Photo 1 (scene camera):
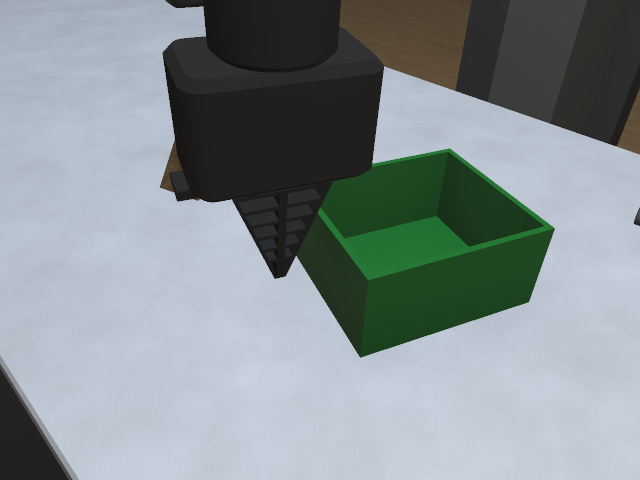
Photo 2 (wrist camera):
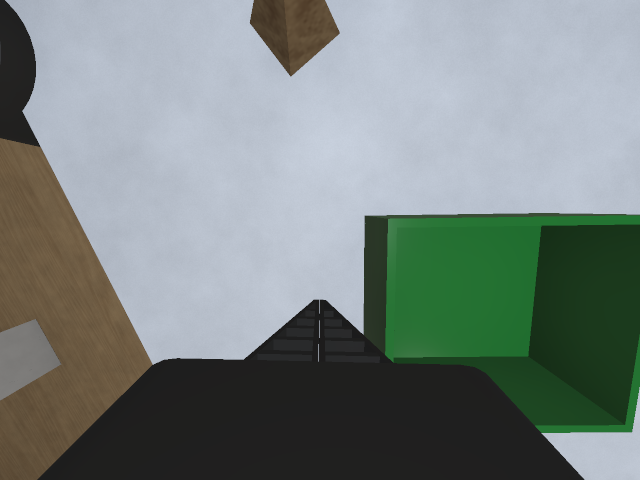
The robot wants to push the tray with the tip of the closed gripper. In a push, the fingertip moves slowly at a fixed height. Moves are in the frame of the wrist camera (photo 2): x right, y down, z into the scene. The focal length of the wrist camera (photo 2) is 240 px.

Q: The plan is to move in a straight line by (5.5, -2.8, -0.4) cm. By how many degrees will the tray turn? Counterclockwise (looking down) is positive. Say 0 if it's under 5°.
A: -14

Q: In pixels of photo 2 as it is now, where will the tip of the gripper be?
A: (419, 264)
